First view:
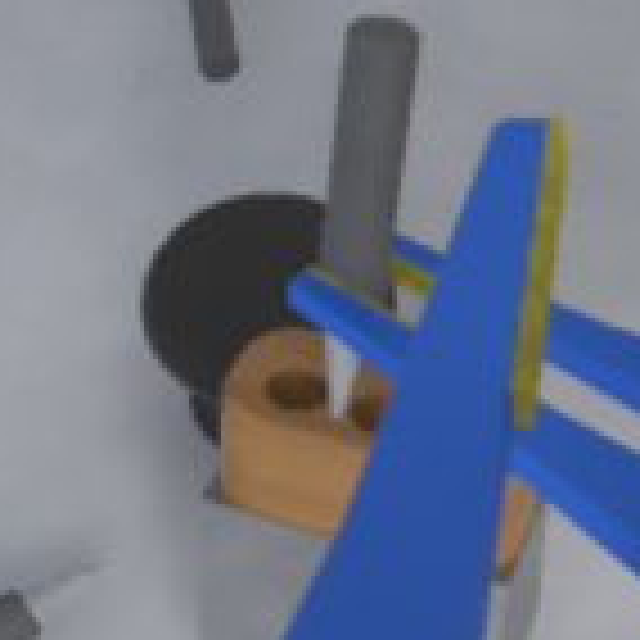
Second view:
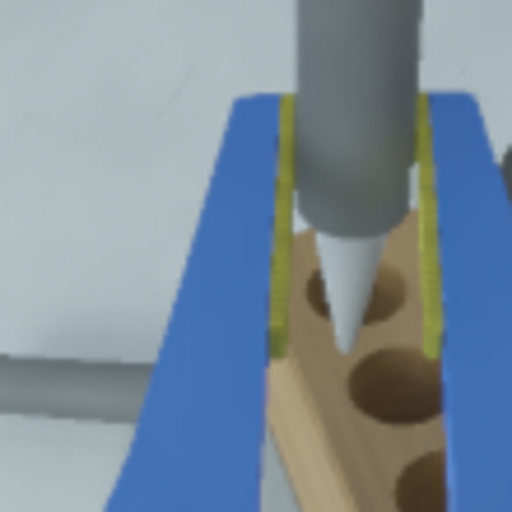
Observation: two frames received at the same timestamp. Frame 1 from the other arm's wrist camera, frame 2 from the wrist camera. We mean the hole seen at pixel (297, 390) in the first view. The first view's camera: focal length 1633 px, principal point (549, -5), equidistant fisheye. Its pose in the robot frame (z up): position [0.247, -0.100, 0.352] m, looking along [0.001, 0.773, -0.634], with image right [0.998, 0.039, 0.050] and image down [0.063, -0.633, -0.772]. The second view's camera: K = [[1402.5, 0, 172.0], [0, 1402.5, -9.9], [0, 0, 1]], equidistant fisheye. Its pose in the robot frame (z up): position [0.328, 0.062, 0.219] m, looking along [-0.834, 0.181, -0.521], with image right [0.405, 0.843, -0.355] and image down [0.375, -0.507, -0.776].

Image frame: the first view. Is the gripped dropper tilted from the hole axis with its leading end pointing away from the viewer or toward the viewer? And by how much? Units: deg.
1 degree toward
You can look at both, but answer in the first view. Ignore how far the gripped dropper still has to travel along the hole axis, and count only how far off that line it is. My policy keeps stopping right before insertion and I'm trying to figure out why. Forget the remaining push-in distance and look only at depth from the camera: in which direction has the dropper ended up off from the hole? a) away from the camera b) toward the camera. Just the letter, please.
b
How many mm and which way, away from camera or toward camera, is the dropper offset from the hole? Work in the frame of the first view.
7.5 mm toward the camera.
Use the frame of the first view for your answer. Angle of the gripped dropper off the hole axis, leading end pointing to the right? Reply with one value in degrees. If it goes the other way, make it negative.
-2
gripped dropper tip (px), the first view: (336, 415)
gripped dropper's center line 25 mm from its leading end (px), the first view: (348, 312)
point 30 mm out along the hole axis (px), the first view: (304, 266)
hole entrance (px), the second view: (356, 290)
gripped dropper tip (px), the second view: (346, 347)
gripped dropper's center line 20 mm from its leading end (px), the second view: (351, 229)
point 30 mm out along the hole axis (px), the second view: (356, 104)
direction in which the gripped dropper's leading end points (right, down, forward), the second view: [0.05, 0.85, 0.53]
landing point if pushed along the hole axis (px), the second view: (346, 348)
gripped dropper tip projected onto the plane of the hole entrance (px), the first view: (336, 416)
